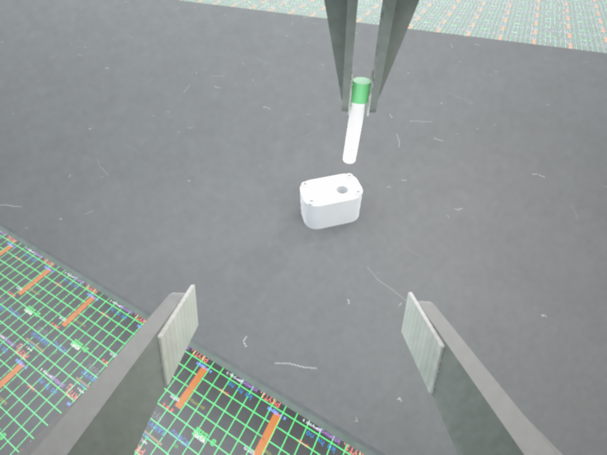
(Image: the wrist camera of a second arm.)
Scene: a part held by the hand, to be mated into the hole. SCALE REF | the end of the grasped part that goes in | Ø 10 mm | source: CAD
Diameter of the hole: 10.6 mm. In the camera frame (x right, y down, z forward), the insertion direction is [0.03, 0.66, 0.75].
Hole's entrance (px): [342, 189]
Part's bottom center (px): [349, 160]
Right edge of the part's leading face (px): [354, 160]
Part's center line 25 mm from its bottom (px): [353, 132]
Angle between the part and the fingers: 4°
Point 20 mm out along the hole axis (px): [343, 170]
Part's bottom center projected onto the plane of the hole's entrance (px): [346, 181]
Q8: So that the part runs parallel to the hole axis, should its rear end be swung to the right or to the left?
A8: Left
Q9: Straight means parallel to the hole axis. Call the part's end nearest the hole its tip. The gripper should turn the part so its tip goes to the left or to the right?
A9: So the tip goes to the right.
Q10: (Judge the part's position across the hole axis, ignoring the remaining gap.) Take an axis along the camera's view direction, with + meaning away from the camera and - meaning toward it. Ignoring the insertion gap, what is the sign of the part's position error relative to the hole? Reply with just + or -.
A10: +
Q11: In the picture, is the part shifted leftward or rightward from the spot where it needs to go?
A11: It's shifted rightward.
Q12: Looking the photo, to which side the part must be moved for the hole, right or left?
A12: Left
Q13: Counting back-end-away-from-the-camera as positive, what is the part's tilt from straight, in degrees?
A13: 3 degrees
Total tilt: 4°
